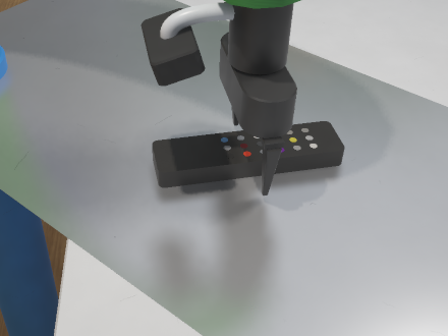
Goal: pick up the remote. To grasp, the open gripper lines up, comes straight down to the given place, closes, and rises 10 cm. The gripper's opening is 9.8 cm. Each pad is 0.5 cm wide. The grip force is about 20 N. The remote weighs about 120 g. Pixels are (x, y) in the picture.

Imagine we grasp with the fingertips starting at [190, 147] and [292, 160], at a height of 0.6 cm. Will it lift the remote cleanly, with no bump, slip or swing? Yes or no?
No
